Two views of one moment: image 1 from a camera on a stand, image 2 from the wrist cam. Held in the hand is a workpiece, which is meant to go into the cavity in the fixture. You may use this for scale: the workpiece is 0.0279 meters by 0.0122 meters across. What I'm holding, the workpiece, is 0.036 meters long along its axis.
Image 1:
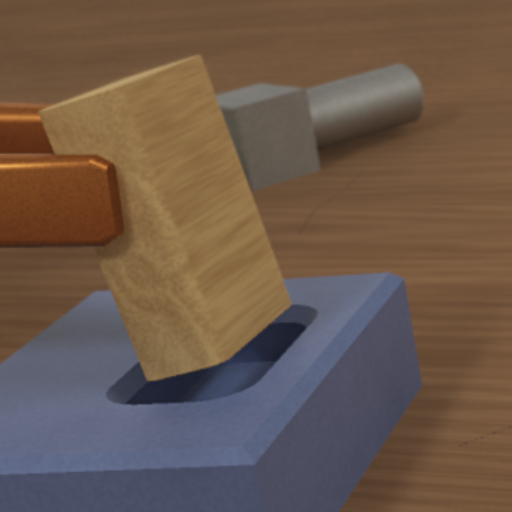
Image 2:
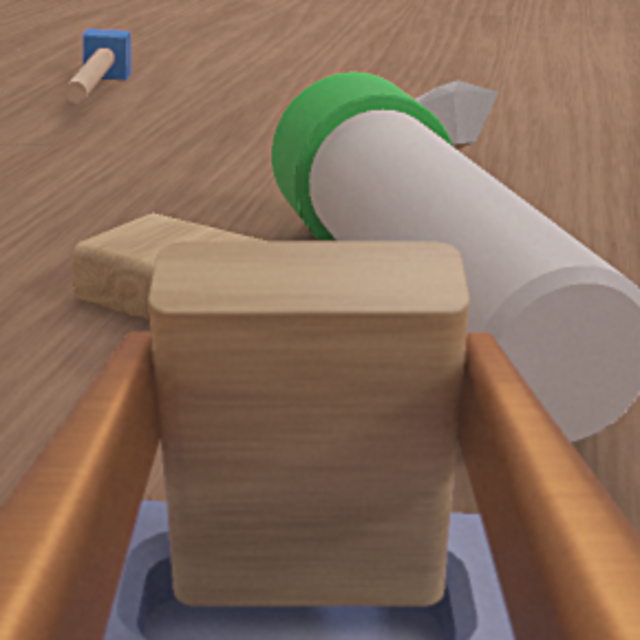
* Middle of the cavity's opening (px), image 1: (216, 351)
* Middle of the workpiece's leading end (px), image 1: (222, 340)
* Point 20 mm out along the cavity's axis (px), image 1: (184, 208)
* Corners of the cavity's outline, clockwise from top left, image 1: (109, 400), (202, 314), (313, 307), (233, 394)
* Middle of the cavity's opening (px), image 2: (298, 587)
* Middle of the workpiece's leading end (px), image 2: (308, 564)
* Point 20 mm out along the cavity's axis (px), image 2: (307, 418)
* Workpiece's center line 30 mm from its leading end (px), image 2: (308, 327)
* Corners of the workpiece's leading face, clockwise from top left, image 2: (181, 524), (436, 524), (446, 606), (171, 606)
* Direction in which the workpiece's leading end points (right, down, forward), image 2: [0.00, 0.82, 0.57]
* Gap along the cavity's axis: 1.8 mm
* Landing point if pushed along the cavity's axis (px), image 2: (308, 578)
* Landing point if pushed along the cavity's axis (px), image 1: (225, 353)

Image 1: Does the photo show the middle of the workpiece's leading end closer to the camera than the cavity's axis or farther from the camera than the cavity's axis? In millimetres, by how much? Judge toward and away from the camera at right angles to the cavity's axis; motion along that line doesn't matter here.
Closer, 1.7 mm

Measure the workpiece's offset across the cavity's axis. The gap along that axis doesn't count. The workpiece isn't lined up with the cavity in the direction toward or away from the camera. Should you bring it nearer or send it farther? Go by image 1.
Farther

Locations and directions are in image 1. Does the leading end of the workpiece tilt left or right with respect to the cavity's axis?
Right

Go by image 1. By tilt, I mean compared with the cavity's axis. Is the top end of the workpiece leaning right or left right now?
Left

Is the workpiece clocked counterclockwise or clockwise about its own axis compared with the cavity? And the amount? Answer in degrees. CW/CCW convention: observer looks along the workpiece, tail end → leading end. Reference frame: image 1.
0.0°

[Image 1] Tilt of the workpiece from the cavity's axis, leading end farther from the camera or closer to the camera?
Closer

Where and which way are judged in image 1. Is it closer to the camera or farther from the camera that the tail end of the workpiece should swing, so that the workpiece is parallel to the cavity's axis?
Closer

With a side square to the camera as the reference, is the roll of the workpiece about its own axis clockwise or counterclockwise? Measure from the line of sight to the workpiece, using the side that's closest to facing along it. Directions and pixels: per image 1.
Clockwise
